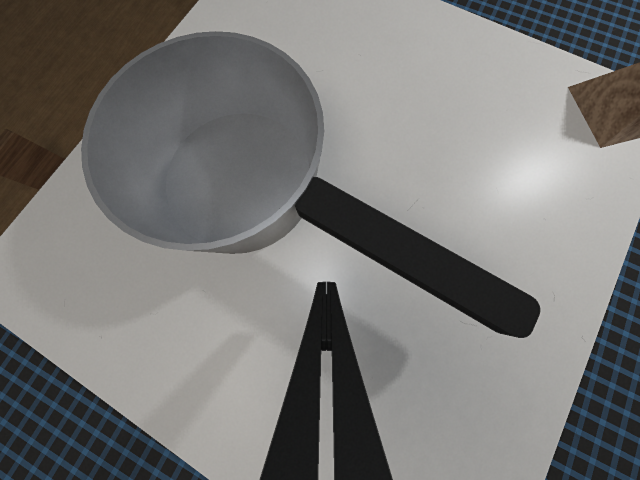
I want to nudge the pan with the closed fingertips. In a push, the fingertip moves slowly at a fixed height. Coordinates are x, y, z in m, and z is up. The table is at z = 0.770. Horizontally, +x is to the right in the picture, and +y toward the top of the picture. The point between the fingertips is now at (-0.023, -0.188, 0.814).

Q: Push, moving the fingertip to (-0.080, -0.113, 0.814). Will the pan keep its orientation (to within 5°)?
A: Yes

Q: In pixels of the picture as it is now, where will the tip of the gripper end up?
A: (236, 165)

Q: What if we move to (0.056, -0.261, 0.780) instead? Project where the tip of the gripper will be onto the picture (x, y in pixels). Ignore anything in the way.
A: (452, 405)

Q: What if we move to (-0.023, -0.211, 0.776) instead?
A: (326, 321)

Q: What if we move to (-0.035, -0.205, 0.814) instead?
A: (303, 317)

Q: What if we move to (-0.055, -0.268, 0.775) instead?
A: (277, 411)

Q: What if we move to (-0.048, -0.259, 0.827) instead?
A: (273, 440)

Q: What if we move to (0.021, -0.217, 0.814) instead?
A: (408, 340)

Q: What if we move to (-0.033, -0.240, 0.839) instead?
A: (303, 405)

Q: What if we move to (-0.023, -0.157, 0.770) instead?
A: (326, 246)
